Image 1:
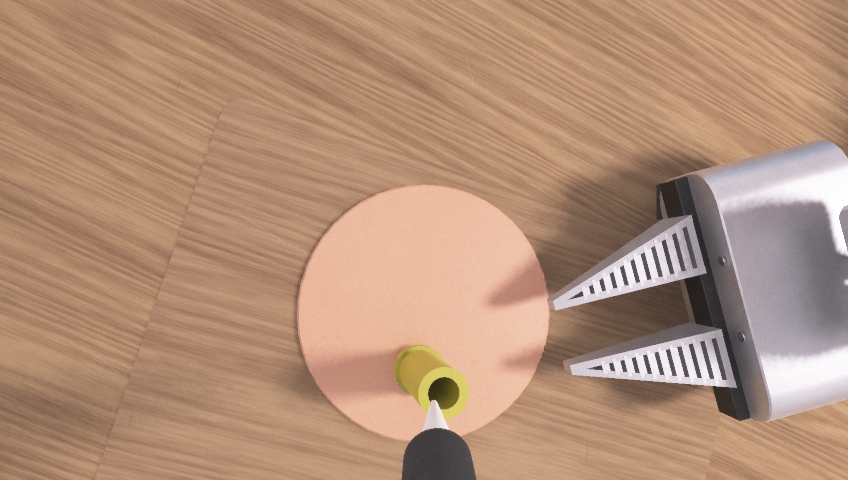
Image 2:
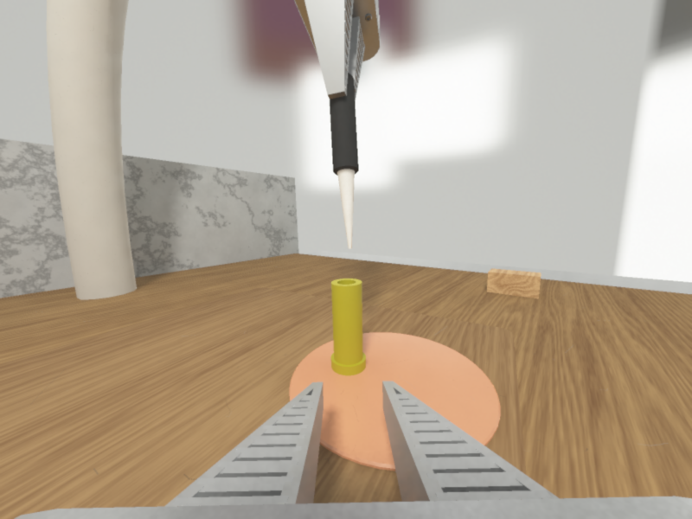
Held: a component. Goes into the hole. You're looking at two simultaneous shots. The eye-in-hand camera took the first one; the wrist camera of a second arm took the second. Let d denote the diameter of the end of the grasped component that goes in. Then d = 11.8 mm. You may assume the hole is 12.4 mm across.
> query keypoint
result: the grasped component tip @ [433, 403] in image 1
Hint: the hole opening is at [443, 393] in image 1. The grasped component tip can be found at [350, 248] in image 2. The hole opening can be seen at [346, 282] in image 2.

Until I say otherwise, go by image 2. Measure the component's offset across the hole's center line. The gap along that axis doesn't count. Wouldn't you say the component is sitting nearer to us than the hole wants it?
No

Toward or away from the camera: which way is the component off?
Away from the camera

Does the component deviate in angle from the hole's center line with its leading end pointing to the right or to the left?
right

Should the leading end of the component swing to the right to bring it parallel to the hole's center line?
no

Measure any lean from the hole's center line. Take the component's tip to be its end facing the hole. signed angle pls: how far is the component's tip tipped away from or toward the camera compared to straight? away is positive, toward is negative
-11°

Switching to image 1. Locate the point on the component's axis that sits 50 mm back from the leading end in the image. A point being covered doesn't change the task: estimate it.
[437, 458]

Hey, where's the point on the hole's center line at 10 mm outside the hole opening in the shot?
[449, 398]

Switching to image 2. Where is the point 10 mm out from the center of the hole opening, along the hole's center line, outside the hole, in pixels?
[346, 267]

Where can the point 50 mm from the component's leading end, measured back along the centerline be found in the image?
[346, 175]

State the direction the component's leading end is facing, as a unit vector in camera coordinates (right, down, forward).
[0.05, 1.00, -0.03]

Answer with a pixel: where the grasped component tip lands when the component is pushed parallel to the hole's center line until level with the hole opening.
[350, 279]

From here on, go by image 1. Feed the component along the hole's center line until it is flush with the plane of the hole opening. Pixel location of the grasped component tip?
[423, 391]
